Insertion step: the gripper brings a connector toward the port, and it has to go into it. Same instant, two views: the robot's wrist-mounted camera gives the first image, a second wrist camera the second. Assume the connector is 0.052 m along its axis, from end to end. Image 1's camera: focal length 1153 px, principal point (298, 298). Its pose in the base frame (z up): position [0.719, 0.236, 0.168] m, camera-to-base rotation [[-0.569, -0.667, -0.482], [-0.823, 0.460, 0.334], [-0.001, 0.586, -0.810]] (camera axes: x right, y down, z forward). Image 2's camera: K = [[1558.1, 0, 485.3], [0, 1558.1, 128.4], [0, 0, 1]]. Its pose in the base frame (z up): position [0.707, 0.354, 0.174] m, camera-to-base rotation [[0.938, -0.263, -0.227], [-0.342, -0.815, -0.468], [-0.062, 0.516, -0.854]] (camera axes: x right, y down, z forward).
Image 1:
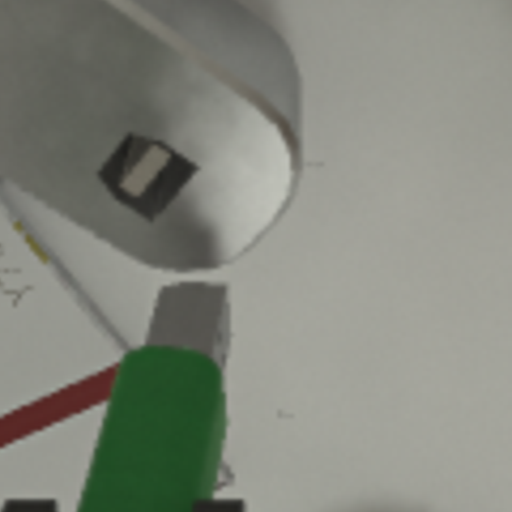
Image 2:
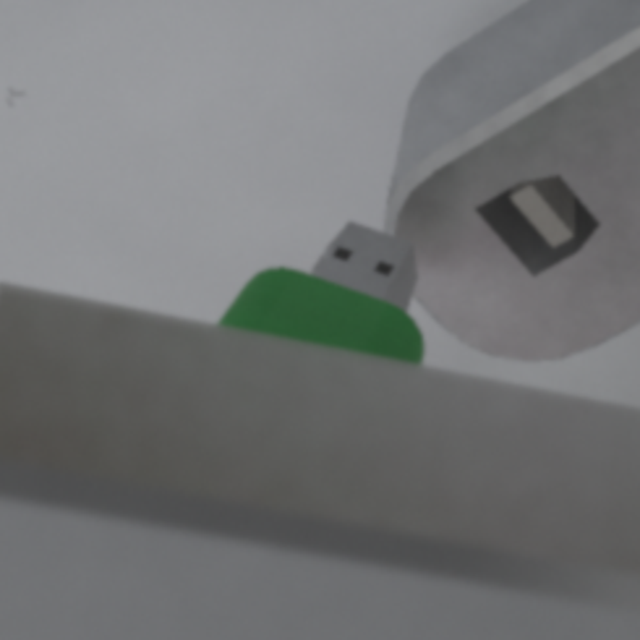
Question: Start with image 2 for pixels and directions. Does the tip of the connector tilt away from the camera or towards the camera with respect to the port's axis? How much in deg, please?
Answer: 7.7 degrees away
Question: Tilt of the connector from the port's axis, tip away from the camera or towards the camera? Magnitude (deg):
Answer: 7.7 degrees away
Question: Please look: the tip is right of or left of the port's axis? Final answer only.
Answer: left
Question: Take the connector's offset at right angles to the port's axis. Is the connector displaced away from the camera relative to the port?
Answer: Yes
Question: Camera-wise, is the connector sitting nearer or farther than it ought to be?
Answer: farther
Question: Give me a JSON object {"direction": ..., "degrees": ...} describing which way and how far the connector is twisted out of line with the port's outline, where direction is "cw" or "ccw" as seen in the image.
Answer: {"direction": "ccw", "degrees": 38.6}
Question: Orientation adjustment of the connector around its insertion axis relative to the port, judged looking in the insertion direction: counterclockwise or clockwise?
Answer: clockwise
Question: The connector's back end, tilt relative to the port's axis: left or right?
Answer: left
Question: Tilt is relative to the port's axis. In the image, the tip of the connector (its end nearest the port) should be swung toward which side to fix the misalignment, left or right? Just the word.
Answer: left
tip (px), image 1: (196, 306)
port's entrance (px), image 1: (144, 175)
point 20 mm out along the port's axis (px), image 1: (120, 285)
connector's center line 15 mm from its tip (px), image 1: (170, 415)
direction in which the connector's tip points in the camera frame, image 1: [0.11, -0.71, 0.69]
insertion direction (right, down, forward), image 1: [0.00, -0.59, 0.81]
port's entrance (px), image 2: (541, 221)
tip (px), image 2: (371, 267)
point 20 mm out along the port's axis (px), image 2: (533, 373)
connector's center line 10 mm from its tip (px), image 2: (337, 325)
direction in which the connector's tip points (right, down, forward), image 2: [0.20, -0.37, 0.91]
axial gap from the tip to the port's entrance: 5.2 mm
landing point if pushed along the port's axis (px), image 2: (379, 231)
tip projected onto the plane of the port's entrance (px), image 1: (199, 278)
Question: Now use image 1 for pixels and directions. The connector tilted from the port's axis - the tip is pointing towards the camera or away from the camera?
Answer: towards
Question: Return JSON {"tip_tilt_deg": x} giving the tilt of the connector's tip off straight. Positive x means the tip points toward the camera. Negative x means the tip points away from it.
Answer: {"tip_tilt_deg": 11.0}
